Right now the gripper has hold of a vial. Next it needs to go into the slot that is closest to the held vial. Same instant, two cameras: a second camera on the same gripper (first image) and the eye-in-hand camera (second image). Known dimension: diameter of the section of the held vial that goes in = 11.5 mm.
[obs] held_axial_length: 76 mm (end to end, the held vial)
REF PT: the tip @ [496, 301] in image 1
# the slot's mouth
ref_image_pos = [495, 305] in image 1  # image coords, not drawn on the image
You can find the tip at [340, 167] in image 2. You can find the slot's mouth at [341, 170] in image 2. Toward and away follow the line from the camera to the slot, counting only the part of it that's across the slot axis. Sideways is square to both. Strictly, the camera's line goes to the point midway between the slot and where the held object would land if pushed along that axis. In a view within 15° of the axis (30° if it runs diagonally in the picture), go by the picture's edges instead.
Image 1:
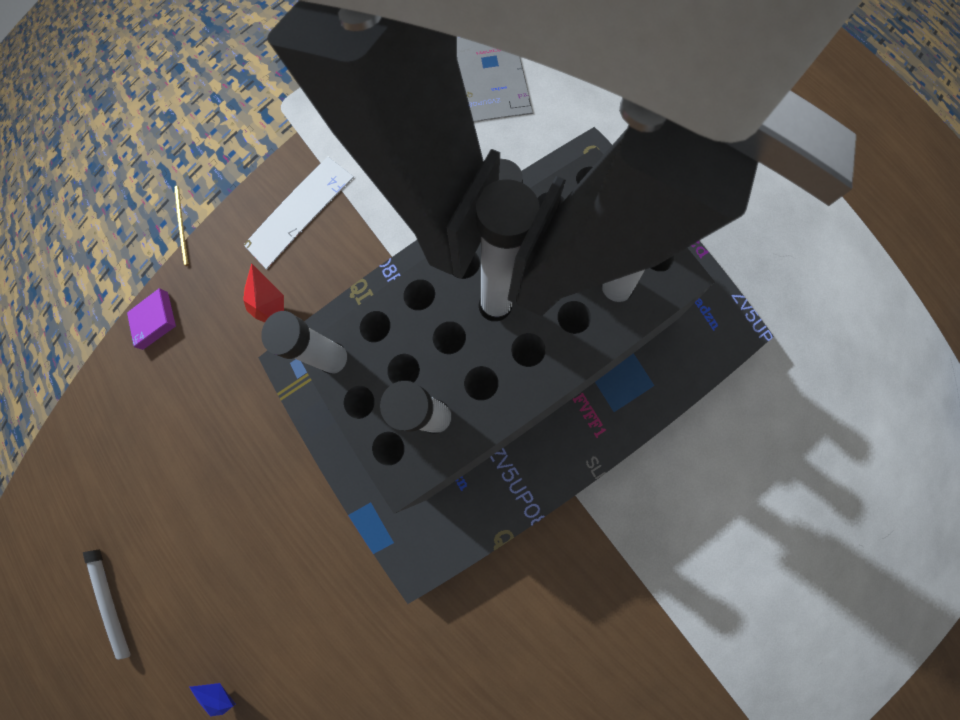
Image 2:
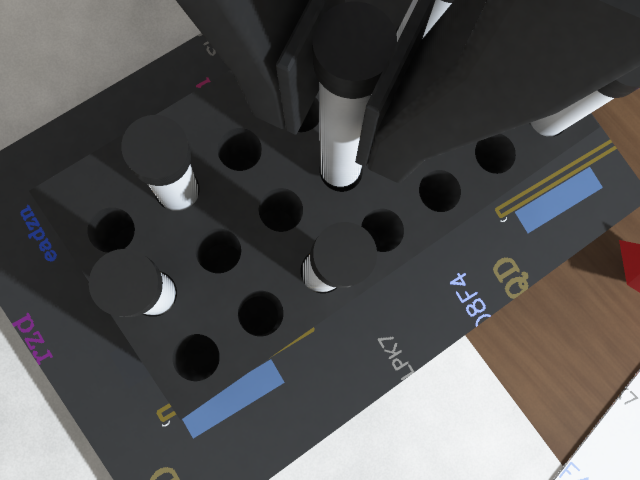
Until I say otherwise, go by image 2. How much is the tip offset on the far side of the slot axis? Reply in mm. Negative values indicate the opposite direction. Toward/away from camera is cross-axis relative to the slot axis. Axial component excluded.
-0.5
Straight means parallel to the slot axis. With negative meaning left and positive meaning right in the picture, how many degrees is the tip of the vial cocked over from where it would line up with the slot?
6°
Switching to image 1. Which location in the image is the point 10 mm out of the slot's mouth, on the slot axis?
[493, 297]
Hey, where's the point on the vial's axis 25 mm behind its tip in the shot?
[499, 279]
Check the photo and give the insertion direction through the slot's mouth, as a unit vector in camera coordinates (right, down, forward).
[0.11, 0.18, 0.98]
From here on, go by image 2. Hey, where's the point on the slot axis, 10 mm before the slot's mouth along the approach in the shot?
[346, 161]
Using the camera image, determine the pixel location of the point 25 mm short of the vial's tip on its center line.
[343, 139]
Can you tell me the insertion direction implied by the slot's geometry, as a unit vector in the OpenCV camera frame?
[-0.11, 0.13, 0.98]
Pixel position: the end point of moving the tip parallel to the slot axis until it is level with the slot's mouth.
[338, 170]
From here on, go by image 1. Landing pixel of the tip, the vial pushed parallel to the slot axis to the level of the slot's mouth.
[497, 304]
